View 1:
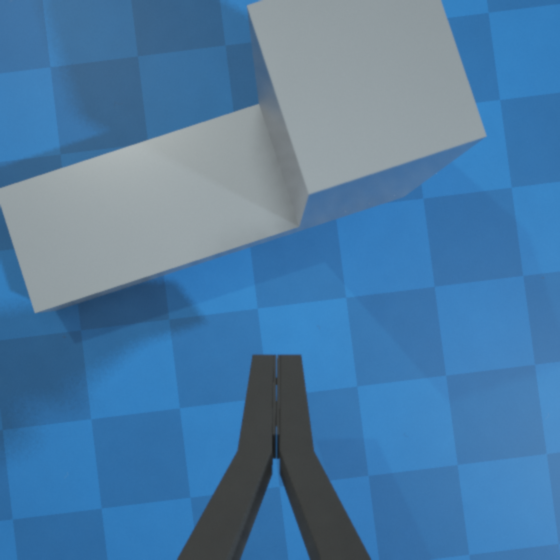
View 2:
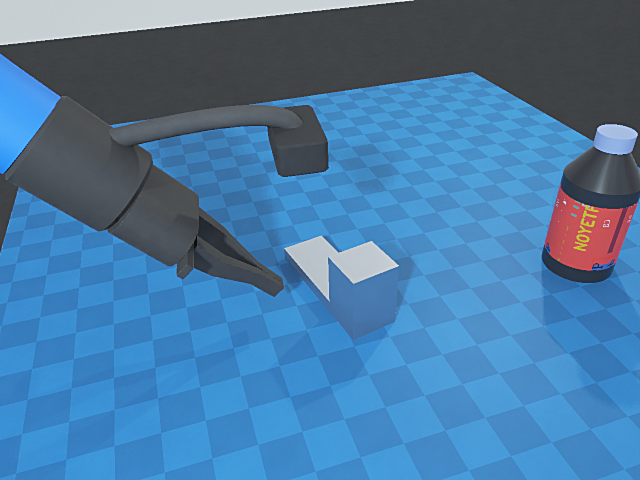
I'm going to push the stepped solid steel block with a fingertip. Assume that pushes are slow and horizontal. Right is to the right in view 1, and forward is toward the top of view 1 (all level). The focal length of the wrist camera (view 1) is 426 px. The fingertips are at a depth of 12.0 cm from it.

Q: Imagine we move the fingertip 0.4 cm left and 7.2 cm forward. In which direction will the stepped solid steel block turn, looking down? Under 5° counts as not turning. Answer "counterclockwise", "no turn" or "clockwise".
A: no turn
